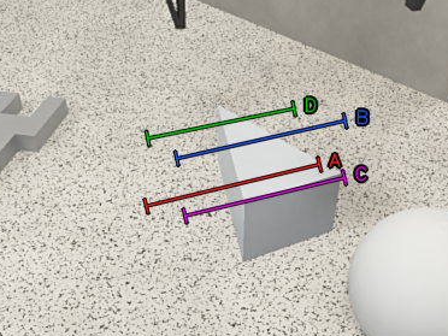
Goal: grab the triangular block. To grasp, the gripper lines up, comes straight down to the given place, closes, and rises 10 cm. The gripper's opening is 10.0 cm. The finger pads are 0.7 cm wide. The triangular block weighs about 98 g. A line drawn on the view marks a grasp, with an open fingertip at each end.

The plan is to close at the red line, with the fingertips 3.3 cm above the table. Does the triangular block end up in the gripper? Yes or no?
Yes
